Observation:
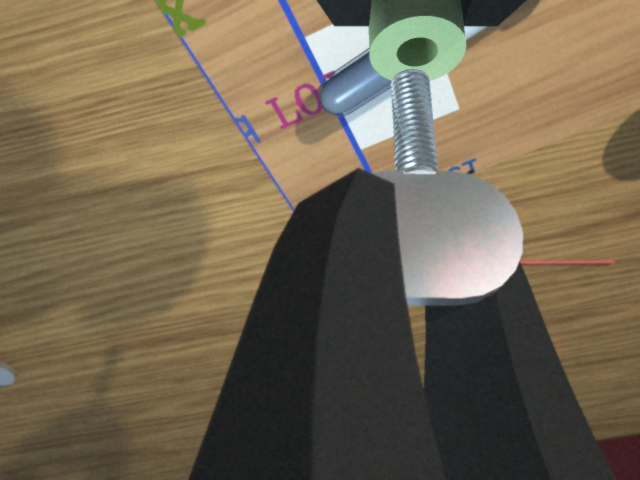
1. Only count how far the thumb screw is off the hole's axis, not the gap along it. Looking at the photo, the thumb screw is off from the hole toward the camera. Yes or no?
Yes

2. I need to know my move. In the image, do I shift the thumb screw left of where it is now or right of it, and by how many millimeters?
Right of it, 2.0 mm

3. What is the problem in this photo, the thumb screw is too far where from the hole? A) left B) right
A

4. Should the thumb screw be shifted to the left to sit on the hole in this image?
No
